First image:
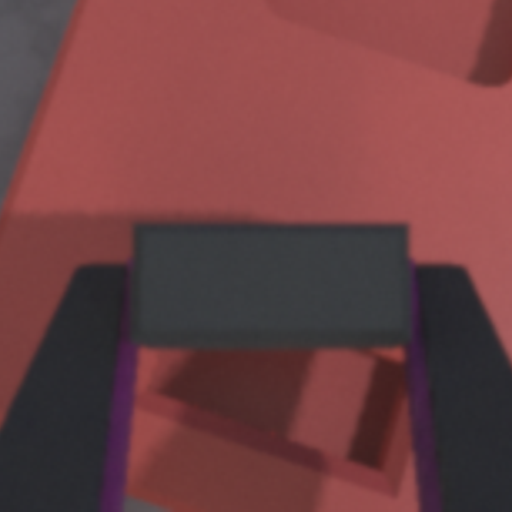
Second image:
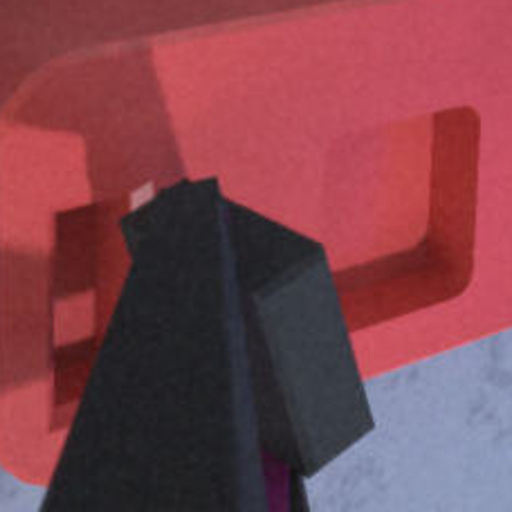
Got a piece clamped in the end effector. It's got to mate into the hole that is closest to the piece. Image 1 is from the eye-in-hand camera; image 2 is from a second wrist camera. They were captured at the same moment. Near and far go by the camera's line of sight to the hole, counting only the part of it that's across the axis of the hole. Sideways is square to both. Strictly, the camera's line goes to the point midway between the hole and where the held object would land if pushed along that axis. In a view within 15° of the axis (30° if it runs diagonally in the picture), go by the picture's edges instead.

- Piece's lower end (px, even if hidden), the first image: x=271, y=296
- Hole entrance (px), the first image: x=281, y=377
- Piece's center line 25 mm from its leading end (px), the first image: x=271, y=281
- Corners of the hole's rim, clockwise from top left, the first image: x=181, y=284, x=415, y=364, x=384, y=473, x=146, y=390
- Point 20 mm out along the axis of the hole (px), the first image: x=292, y=376
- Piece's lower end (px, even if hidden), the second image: x=174, y=281
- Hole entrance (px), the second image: x=100, y=305
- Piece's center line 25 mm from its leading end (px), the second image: x=312, y=360
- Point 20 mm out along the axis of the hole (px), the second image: x=202, y=376
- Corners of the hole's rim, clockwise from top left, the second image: x=63, y=217, x=139, y=198, x=136, y=389, x=61, y=414
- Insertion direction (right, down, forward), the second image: [-0.59, -0.15, 0.79]
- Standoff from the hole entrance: 5.4 mm
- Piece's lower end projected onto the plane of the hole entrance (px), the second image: x=148, y=264
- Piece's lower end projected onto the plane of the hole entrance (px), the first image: x=268, y=298
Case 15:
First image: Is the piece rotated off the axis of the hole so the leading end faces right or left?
Right
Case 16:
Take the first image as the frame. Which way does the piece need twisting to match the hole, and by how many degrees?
Clockwise, 18°
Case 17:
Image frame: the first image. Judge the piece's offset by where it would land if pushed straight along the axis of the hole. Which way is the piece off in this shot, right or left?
It's off to the left.
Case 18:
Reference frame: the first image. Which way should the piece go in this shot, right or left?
It should go right.
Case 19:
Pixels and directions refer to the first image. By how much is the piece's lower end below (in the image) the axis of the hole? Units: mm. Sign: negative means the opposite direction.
-7.2
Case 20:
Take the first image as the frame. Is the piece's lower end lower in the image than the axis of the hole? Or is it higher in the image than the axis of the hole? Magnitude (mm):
Higher, 7.2 mm
